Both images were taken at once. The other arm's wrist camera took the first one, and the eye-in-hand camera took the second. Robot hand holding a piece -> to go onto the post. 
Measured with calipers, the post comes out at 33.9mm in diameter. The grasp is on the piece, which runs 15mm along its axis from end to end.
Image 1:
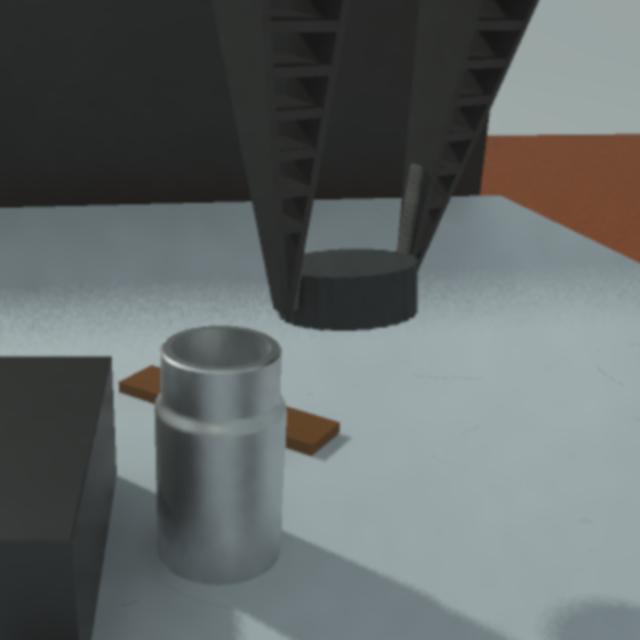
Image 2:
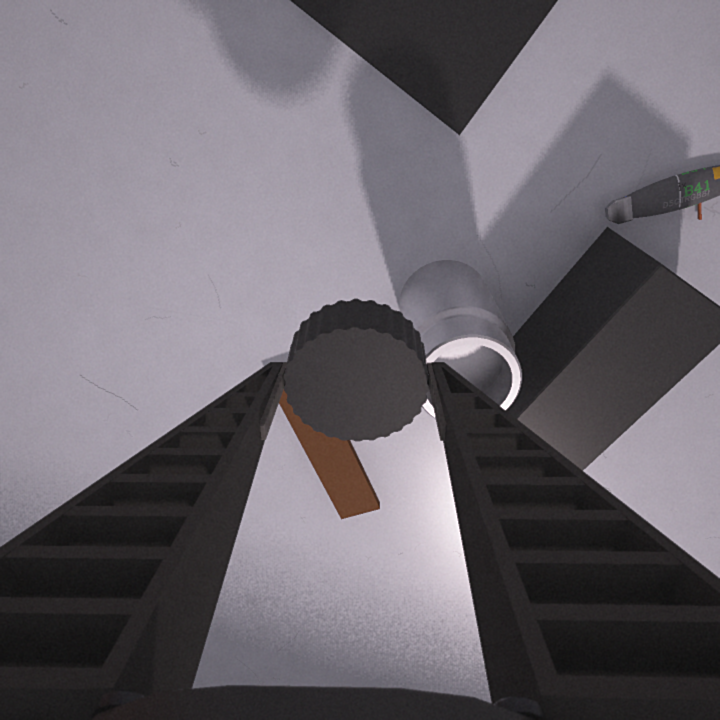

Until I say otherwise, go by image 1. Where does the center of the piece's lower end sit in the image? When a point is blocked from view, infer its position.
(347, 312)
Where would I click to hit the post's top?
(221, 346)
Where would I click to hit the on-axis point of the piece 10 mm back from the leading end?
(346, 278)
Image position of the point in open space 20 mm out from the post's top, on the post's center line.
(221, 278)
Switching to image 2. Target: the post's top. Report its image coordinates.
(468, 383)
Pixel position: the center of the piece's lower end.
(357, 357)
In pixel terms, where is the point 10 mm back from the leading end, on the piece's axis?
(356, 378)
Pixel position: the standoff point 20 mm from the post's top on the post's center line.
(479, 420)
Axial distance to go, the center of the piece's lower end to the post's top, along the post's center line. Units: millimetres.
7.3 mm
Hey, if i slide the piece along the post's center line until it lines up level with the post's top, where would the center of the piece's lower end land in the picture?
(358, 346)
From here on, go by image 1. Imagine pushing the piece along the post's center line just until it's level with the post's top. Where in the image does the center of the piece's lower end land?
(346, 335)
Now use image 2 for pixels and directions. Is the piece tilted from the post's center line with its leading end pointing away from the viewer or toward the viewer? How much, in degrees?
7° toward
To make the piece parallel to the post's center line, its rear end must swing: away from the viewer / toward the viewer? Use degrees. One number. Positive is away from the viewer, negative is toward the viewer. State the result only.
-7
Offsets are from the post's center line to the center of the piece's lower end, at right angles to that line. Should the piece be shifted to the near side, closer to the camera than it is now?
No
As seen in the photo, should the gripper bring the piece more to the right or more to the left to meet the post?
It should bring it more to the right.
